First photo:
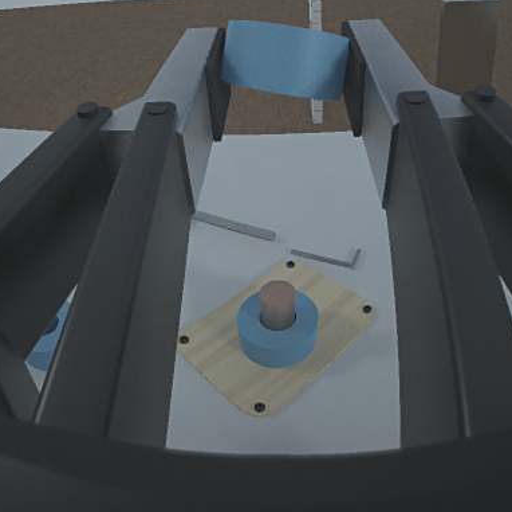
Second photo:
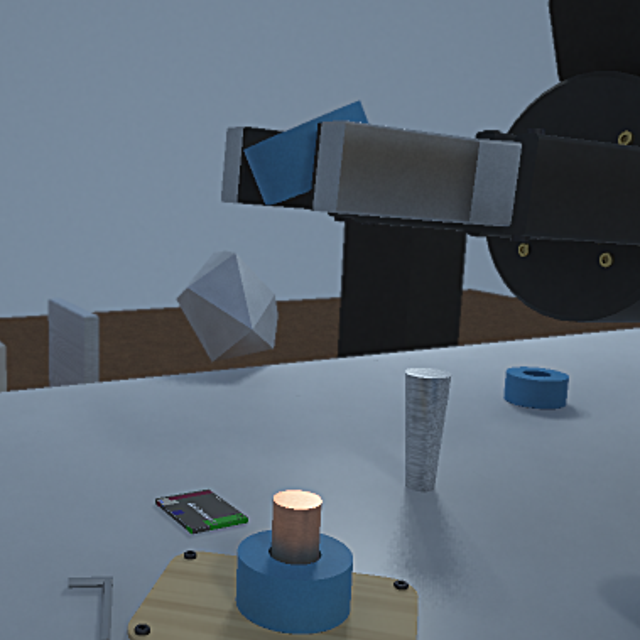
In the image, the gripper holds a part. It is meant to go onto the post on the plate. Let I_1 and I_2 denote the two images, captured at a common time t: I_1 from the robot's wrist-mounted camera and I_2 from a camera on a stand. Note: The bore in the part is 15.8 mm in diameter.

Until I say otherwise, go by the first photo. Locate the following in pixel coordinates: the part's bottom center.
[279, 90]

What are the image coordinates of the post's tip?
[277, 292]

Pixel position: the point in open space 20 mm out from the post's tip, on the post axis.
[276, 259]

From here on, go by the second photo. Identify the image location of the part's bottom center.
[323, 181]

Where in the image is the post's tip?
[297, 499]

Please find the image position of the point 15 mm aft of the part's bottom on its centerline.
[303, 131]

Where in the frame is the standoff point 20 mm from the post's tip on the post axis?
[300, 434]

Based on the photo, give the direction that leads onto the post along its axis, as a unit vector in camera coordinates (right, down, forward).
[-0.02, 0.98, 0.19]

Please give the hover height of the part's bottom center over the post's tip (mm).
93 mm

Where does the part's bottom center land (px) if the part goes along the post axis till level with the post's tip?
[308, 493]

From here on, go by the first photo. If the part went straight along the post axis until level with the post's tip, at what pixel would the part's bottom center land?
[284, 303]

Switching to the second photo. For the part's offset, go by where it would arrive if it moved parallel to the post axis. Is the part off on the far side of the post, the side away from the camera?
Yes

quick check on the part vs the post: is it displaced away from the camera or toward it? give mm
away from the camera, 6 mm

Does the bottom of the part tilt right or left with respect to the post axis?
right

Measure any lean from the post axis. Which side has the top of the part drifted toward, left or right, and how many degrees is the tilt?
Left, 24°

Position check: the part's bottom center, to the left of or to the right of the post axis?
right

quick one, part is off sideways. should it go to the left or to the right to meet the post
to the left

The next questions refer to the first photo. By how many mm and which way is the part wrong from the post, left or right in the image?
3 mm right

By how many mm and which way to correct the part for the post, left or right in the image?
3 mm left
